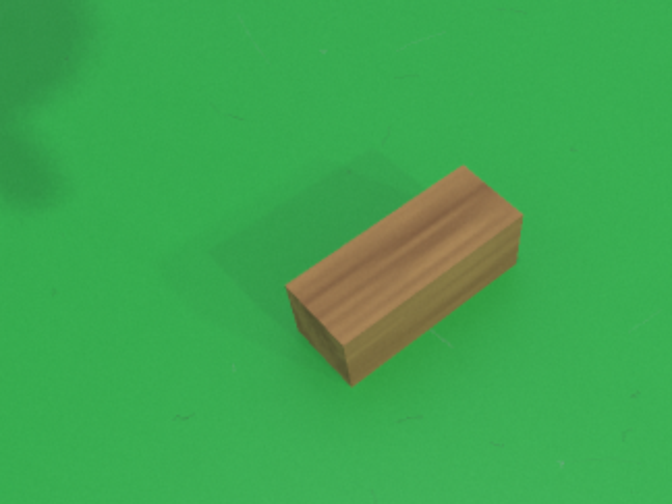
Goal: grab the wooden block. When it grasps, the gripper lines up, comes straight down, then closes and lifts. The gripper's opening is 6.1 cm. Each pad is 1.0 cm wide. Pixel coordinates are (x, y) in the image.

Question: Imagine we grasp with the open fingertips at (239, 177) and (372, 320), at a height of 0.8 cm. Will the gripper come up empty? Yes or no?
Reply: Yes
